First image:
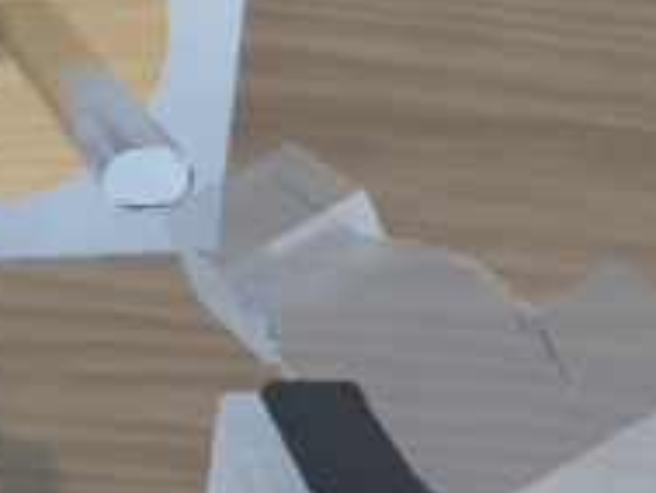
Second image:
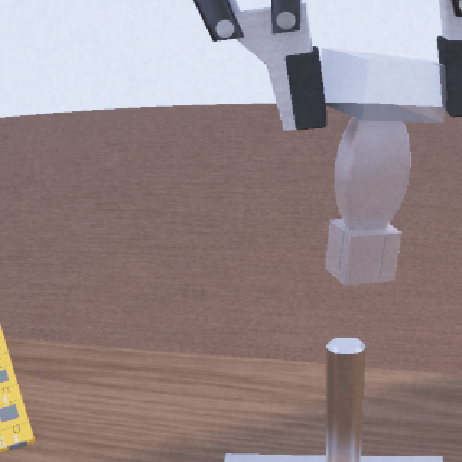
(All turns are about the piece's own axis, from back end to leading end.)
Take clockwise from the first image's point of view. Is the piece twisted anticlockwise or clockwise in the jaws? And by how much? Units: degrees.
28 degrees anticlockwise
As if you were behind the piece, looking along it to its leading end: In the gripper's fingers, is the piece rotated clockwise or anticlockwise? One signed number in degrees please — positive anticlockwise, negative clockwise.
28
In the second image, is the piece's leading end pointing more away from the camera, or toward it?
Away
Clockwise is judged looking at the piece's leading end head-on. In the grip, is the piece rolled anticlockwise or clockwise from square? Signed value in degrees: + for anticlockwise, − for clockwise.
-28
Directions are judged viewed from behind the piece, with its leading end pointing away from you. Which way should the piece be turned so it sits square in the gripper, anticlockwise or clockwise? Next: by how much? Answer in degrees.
28 degrees clockwise
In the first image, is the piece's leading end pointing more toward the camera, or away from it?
Away
